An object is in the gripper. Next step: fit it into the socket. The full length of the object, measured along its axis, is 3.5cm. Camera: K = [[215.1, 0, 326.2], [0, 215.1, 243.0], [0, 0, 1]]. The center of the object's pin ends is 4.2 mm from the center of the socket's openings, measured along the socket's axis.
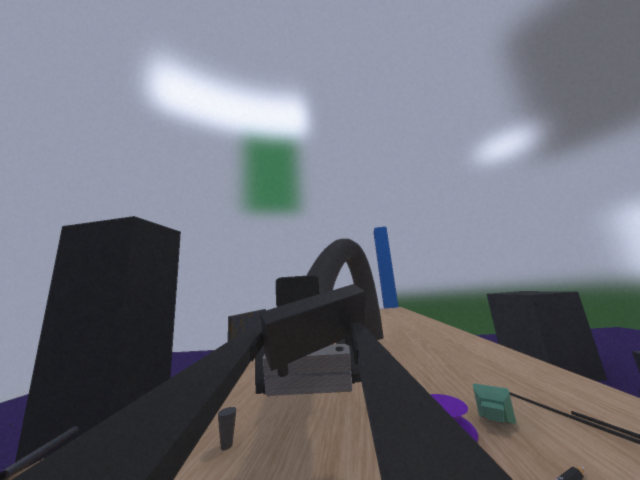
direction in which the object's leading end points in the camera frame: [0.02, 0.96, 0.27]
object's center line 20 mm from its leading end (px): [317, 325]
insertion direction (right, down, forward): [0.07, 1.00, 0.02]
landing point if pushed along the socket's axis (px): [319, 364]
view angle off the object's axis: 46.3°
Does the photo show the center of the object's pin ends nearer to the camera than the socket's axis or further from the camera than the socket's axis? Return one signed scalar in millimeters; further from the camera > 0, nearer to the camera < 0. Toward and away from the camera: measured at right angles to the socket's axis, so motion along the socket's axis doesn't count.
-17
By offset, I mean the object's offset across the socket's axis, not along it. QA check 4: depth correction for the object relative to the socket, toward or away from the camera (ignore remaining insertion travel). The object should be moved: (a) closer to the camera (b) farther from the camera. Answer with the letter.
b
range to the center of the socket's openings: 15.0 cm
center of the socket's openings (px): [307, 350]
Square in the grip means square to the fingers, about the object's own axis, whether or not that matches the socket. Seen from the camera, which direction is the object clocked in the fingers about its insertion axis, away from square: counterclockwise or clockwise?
counterclockwise
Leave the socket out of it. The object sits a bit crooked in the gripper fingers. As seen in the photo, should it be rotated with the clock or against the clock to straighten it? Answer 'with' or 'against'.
with
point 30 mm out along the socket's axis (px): [303, 302]
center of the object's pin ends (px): [318, 357]
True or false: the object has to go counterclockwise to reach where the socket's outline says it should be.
False.
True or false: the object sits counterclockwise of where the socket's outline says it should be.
True.
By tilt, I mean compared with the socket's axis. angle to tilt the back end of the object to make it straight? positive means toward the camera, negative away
-15.1°
